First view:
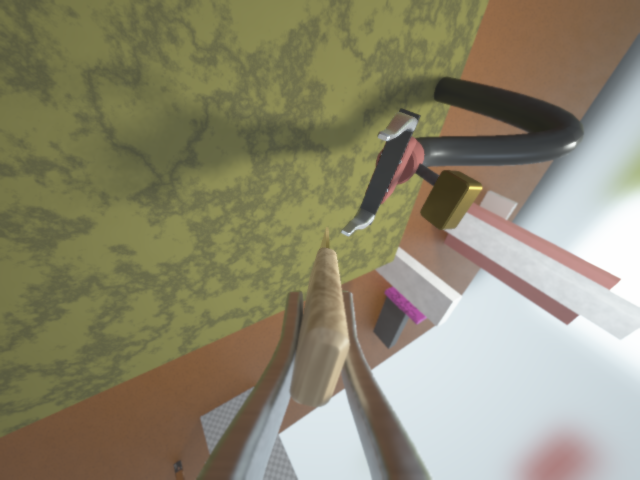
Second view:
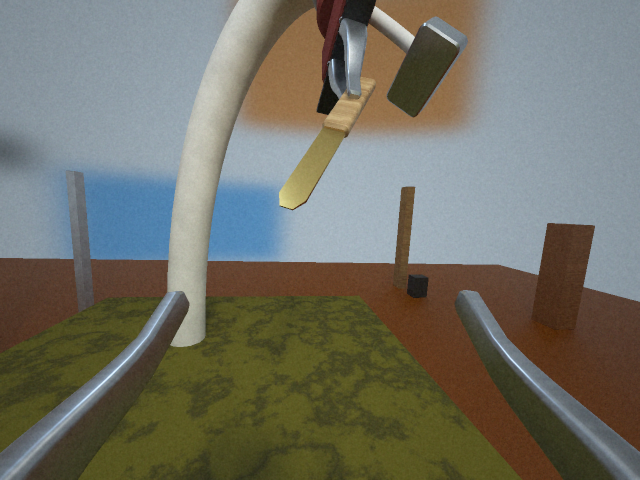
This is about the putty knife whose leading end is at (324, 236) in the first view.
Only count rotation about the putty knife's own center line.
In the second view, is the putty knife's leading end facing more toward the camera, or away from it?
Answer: toward
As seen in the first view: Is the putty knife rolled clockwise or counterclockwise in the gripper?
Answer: clockwise
